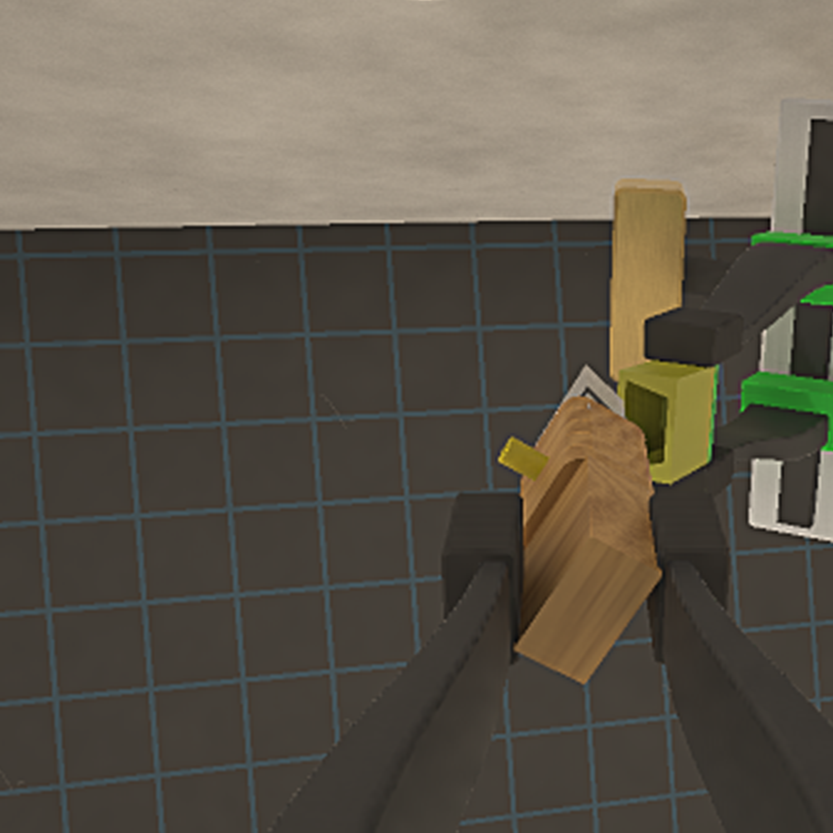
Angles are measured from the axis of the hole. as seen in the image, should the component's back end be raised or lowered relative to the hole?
it should be raised.

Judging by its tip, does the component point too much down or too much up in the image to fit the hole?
up

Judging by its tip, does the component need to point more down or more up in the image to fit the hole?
down

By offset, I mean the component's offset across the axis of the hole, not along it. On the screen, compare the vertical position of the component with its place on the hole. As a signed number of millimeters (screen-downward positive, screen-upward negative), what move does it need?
+6.2 mm

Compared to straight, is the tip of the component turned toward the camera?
No

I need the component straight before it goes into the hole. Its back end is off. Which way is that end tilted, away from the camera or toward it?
Toward the camera.

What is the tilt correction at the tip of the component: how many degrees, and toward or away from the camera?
22.2° toward the camera

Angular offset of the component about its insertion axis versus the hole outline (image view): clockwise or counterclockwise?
clockwise
